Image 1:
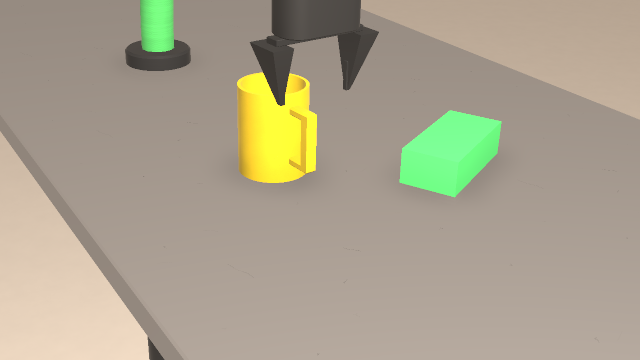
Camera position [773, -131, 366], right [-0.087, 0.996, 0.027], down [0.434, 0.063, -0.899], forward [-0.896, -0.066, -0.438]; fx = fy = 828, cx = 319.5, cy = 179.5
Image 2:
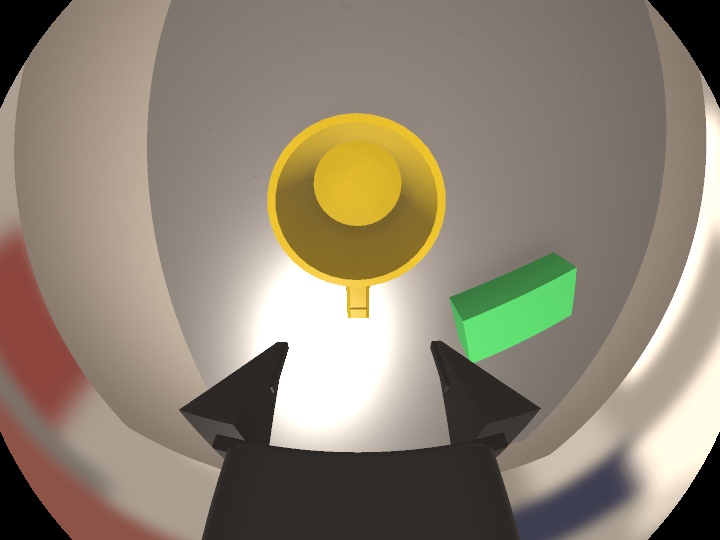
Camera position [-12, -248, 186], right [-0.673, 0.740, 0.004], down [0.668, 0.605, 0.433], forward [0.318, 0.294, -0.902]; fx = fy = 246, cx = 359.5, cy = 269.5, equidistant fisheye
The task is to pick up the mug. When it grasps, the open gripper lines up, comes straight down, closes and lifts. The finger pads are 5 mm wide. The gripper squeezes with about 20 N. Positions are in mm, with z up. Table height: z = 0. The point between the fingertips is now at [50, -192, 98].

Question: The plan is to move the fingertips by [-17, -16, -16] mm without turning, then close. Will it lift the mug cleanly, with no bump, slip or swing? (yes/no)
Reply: no

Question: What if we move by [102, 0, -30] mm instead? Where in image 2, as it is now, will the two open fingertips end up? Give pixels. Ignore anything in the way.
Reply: [236, 379] and [317, 387]

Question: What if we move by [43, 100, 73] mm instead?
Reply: [375, 525] and [481, 508]

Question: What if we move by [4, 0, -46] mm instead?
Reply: [301, 300] and [408, 299]

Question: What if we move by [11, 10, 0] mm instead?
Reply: [293, 364] and [425, 364]
